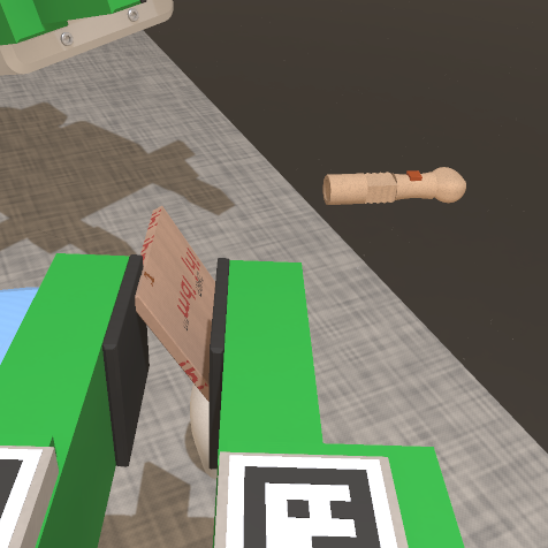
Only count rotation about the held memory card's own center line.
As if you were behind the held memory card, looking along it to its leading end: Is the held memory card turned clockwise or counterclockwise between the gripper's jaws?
counterclockwise

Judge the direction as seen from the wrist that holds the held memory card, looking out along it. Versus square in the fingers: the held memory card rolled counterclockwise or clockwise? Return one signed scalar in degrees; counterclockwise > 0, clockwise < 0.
32

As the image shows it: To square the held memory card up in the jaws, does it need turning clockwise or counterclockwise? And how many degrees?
clockwise, 32°

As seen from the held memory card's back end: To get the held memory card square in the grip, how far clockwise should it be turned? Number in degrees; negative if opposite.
32
